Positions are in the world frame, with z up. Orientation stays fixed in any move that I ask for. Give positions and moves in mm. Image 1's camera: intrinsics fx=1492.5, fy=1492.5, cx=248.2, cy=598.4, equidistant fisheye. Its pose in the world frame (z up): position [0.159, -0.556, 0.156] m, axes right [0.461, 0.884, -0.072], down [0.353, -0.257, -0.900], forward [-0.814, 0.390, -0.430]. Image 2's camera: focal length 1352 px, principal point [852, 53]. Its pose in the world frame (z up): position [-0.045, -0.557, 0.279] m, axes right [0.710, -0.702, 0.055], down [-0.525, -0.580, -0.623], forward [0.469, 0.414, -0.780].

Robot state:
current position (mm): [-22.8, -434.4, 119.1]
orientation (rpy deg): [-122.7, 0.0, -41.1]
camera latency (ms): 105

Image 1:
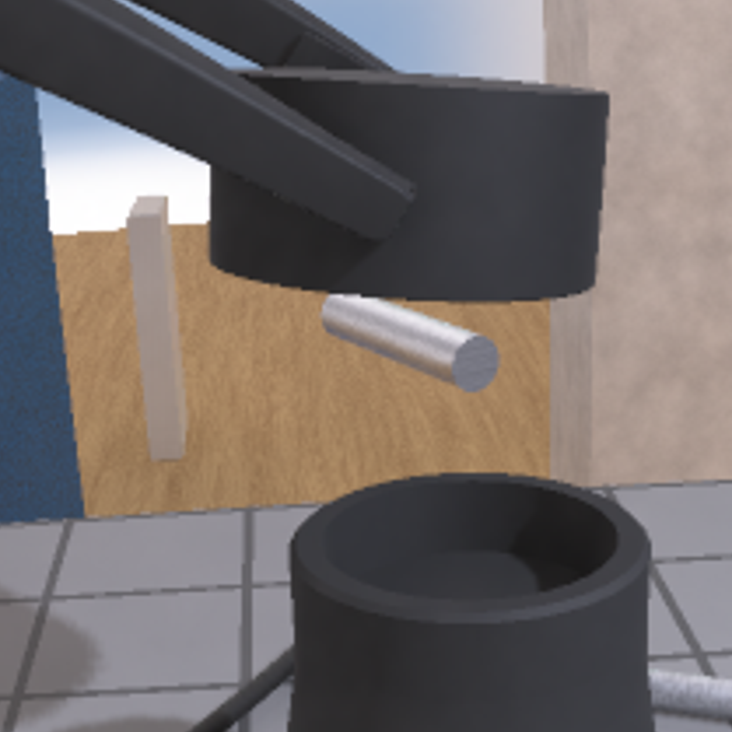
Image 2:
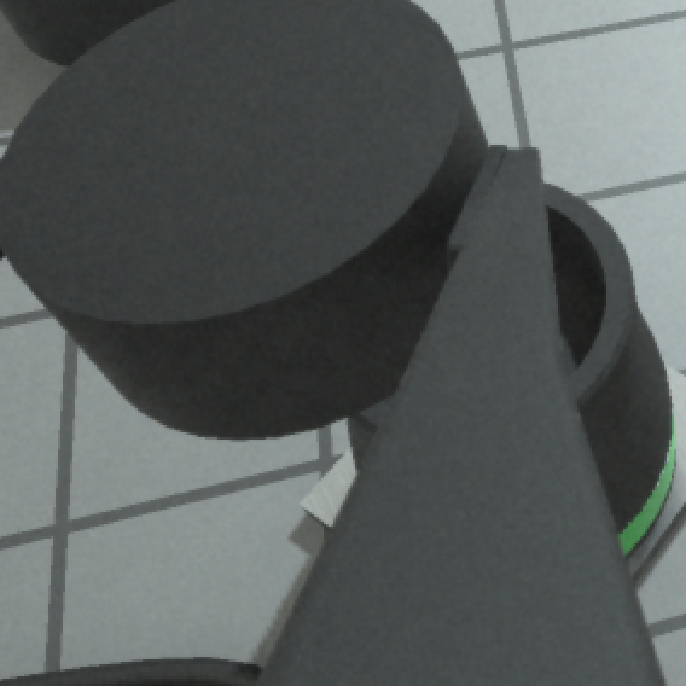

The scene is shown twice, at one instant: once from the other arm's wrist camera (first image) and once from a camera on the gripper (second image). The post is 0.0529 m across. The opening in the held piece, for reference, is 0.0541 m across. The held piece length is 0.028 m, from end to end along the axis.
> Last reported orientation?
[-122.7, 0.0, -41.1]

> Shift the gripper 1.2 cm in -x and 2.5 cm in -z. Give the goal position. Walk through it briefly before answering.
Now at [-22.8, -434.4, 119.1]
Move by [-12.0, 0.0, -25.0]
x: -22.8 - 12.0 = -34.8
y: -434.4 + 0.0 = -434.4
z: 119.1 - 25.0 = 94.1
Answer: [-34.8, -434.4, 94.1]
